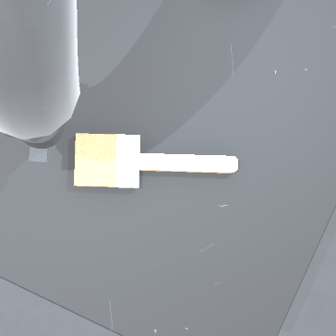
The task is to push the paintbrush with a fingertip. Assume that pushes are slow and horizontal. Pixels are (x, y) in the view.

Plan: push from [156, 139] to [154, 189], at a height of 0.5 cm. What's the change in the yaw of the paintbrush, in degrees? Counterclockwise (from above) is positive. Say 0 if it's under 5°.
-33
